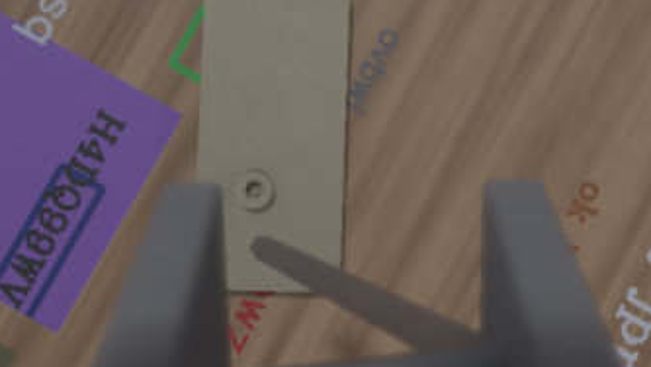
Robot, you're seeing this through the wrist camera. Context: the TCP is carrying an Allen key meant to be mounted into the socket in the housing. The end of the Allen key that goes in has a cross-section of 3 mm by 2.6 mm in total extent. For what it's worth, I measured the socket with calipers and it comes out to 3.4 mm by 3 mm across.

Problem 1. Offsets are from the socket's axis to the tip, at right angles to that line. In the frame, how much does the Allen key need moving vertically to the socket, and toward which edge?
2.9 mm, toward the bottom edge

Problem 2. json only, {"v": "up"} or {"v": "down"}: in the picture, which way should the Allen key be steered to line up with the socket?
{"v": "down"}

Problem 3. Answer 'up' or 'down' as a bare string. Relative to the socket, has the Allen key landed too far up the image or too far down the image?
up

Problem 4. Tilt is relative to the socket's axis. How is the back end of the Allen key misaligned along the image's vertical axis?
Tilted up

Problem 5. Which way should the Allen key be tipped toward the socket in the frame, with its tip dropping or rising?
rising

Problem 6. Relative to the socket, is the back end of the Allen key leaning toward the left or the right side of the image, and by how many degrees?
Toward the right side, 15 degrees

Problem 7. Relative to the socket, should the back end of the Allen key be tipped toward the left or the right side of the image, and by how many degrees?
Toward the left side, 15 degrees

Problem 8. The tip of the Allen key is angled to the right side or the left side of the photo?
It is angled to the left side.

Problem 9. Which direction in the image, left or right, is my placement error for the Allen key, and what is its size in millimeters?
Right, 2.1 mm
